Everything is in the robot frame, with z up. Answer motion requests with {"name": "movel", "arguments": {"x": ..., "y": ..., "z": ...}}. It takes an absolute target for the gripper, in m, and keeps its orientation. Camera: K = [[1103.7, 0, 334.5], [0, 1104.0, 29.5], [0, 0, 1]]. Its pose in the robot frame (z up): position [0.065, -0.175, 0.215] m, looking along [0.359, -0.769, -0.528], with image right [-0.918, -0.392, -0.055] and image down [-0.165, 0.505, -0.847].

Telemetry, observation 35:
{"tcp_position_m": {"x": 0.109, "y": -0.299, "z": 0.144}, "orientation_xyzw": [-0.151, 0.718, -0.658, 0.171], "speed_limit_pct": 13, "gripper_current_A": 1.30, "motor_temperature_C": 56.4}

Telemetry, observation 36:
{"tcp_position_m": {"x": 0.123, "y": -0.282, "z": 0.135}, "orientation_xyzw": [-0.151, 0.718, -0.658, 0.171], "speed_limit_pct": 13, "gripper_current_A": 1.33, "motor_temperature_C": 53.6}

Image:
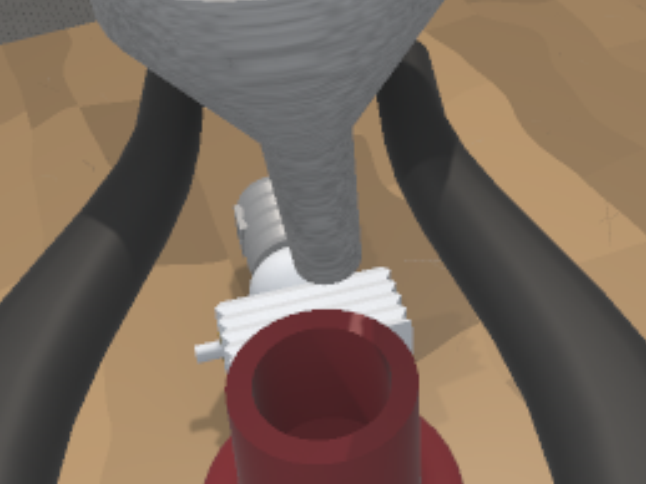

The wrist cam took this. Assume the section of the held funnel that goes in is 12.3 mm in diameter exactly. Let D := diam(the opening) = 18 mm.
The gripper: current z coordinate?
0.135 m
